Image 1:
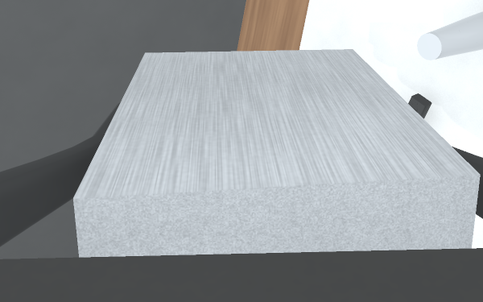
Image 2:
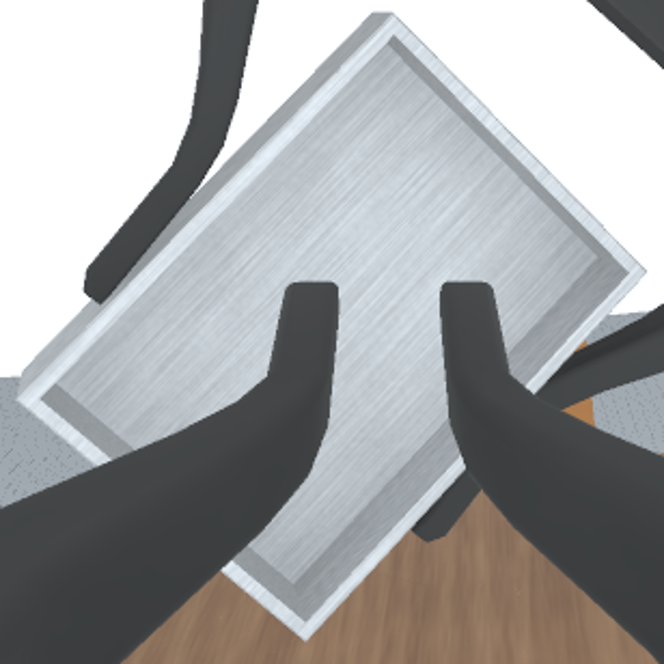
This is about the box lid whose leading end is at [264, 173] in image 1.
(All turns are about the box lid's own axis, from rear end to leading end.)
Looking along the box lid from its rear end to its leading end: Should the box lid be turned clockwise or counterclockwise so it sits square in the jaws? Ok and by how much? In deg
clockwise, 5°
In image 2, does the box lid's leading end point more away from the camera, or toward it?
toward
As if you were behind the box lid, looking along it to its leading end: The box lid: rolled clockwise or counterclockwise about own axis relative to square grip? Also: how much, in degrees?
counterclockwise, 5°
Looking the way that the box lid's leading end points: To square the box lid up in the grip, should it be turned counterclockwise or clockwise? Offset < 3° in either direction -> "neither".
clockwise
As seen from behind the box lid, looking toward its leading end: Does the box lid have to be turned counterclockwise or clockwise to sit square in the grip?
clockwise
